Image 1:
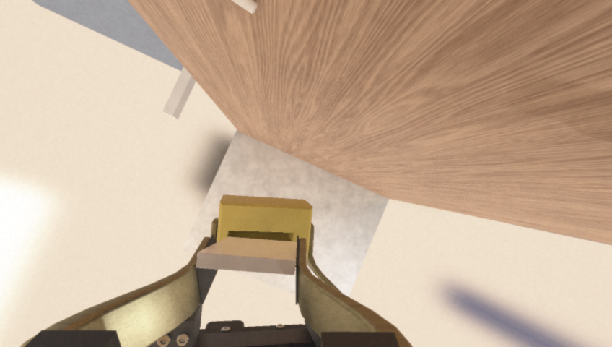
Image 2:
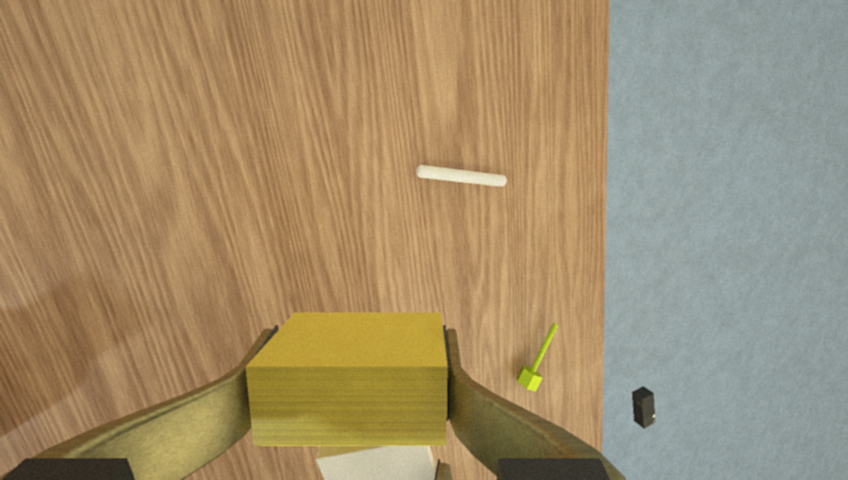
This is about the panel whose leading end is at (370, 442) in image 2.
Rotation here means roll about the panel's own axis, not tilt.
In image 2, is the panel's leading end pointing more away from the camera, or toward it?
toward
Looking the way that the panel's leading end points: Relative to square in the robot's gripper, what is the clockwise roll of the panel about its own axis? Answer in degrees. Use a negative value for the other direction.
+4
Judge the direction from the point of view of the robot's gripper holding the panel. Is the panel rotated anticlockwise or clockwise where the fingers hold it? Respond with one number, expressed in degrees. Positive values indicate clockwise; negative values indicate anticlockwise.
+4
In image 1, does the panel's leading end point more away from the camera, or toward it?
away
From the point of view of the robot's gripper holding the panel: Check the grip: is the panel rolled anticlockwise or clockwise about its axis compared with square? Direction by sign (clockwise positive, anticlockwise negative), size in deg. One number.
+4
